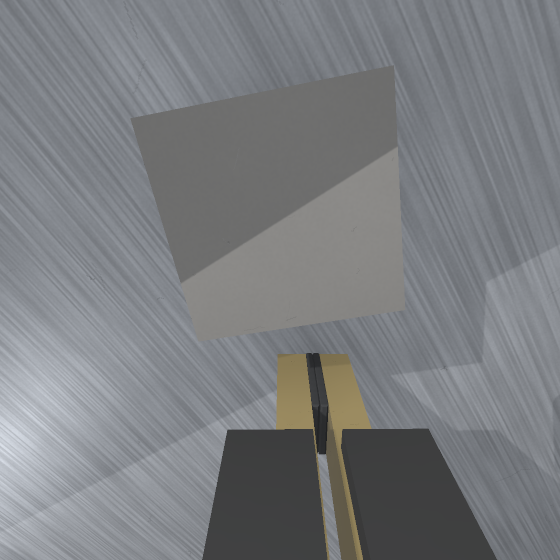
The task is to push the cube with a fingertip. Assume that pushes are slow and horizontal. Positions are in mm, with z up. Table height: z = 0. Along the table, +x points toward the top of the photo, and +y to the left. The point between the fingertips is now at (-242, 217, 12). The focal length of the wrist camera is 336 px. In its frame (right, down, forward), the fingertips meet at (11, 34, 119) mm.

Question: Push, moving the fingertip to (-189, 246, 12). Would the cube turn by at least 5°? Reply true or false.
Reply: true

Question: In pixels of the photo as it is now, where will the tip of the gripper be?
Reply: (220, 225)

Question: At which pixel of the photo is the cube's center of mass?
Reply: (281, 205)

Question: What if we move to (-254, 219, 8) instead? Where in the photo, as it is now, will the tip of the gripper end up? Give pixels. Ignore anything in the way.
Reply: (304, 395)

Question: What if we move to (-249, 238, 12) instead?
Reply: (253, 389)

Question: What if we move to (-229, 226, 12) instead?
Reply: (286, 342)

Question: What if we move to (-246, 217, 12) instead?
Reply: (311, 383)

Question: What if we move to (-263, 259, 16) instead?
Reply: (195, 429)
